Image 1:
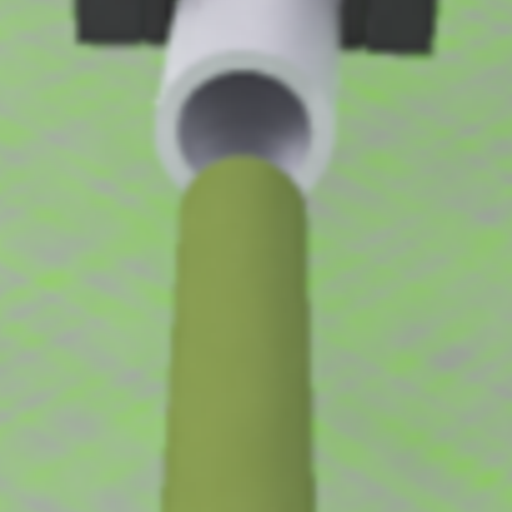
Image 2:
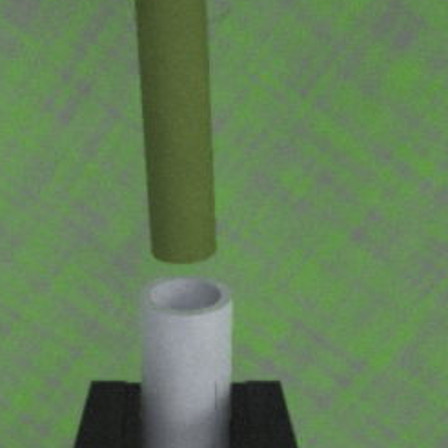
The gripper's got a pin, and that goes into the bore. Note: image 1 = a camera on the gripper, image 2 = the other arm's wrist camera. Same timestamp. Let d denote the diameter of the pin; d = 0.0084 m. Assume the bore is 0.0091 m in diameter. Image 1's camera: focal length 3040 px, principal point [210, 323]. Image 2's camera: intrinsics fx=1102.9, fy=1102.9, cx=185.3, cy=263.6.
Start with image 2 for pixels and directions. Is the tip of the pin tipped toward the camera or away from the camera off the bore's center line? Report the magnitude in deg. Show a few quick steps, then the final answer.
Tip at [183, 250]
30 mm back along its center line: [171, 18]
If it were straight, that would be at [183, 18]
The difference has a component of 0.1 px away from the camera
At about 1.8 px/mm, that's 0.1 / 1.8 = 0.1 mm
Its tail end leans asin(0.1 / 30) = 0° that way
Answer: 0 deg

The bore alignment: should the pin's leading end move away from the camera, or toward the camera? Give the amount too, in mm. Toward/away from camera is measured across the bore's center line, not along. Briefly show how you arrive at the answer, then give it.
Image 2: tip at [183, 250], bore at [185, 294]
Image 1: tip at [243, 214], bore at [244, 132]
Let g be the gap along the axis, d the offset away from image 2's camera, and s the offset to the right in image 2
s ≈ -0.2 mm
In image 2 it looks 5.7 mm out along the axis: 0.9 g + 0.44 d = 5.7
In image 1 it looks 5.4 mm out along the axis: 0.39 g + 0.91 d + 0.1 s = 5.4
Solving: g = 4.3 mm, d = 4.1 mm
Answer: toward, 4.1 mm

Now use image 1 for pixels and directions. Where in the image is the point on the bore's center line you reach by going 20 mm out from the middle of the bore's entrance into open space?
[226, 261]

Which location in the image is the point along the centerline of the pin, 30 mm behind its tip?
[239, 434]

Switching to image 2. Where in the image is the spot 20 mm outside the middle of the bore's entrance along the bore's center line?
[185, 145]

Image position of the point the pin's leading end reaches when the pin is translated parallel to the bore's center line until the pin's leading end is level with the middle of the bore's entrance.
[184, 280]

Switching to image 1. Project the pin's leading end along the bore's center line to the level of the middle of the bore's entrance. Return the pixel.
[246, 188]

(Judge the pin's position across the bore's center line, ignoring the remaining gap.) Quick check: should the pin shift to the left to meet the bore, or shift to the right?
It should shift to the left.

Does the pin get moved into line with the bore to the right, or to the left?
left
